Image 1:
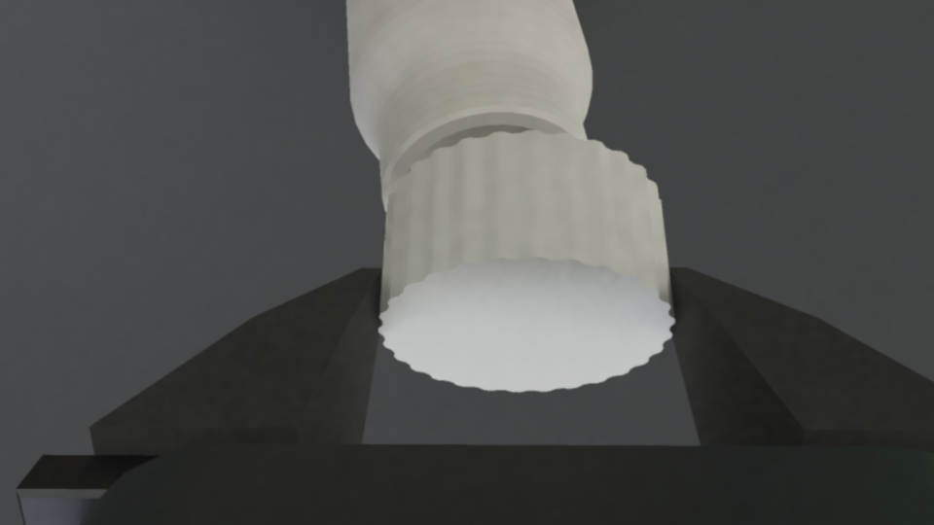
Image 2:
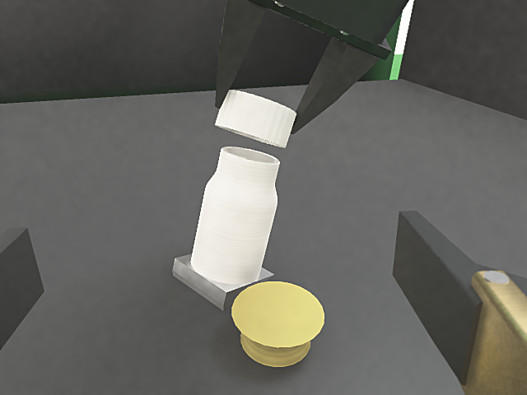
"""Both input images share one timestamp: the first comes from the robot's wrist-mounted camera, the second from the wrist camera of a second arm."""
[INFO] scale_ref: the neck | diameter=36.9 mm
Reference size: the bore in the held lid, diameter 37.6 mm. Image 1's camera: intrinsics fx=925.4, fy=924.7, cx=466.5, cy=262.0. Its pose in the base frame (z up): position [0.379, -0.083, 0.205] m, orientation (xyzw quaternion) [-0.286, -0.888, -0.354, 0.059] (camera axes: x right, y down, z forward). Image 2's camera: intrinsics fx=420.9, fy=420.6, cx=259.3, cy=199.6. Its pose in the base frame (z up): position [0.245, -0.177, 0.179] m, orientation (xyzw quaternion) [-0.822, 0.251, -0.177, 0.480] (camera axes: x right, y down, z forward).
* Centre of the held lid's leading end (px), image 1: [522, 217]
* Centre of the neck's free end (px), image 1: [489, 191]
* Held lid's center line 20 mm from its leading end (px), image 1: [525, 328]
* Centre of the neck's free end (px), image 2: [250, 154]
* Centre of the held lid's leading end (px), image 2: [250, 136]
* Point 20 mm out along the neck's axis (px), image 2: [258, 122]
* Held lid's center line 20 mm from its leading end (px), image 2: [260, 103]
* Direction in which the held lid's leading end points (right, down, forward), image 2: [-0.31, 0.95, 0.09]
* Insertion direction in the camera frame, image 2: [-0.22, 0.93, 0.28]
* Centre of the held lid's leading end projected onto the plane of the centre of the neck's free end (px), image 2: [246, 155]
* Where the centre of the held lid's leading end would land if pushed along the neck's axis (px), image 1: [512, 168]
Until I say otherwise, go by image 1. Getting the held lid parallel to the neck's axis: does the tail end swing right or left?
Right
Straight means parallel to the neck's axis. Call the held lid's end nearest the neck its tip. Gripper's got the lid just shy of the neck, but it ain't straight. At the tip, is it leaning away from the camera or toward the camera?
Toward
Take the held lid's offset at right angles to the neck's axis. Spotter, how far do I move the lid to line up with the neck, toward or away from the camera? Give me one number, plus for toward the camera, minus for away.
-4.5 mm
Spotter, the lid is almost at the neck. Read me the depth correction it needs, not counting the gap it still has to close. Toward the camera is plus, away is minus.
-4.5 mm
